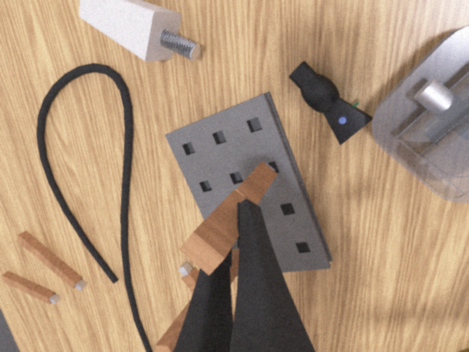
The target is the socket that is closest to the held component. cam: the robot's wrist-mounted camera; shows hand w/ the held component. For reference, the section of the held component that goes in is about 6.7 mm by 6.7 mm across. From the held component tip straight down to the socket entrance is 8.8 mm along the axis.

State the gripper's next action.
Swing the held component's tail end 6° to the left and 6° toward the bottom of the picture, pivoting on its tip. Turn it 31° clockwise, as seen from its tail end. Shift the held component 2.3 mm toward the bottom of the picture. Then slide it straight in.
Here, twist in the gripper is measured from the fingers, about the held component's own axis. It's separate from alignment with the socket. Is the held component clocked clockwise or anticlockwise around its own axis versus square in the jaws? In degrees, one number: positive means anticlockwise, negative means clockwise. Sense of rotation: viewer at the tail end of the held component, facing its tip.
13
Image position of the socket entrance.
(271, 168)
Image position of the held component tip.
(267, 170)
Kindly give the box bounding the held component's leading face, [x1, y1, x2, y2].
[259, 162, 275, 178]
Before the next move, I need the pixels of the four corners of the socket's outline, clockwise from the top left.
(263, 164), (274, 160), (279, 172), (268, 175)
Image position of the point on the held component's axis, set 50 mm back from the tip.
(241, 202)
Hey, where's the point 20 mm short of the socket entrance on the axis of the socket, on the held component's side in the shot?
(259, 181)
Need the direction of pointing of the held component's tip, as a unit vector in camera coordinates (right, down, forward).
[0.31, -0.30, 0.90]
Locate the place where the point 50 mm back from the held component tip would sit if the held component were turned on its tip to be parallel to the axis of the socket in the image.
(230, 210)
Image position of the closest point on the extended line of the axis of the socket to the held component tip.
(266, 173)
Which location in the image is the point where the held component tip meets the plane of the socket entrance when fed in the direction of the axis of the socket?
(272, 164)
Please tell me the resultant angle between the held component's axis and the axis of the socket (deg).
8°
